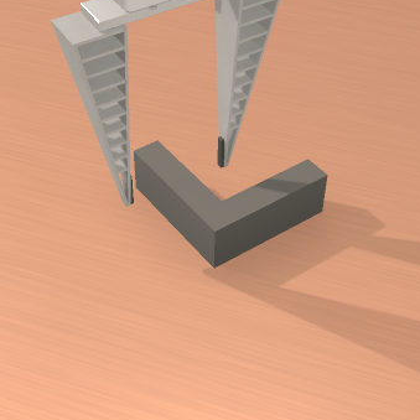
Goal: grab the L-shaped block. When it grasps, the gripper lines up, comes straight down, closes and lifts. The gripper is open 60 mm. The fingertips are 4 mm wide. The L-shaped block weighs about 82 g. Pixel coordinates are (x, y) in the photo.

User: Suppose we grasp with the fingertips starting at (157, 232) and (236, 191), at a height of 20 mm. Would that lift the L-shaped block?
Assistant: Yes
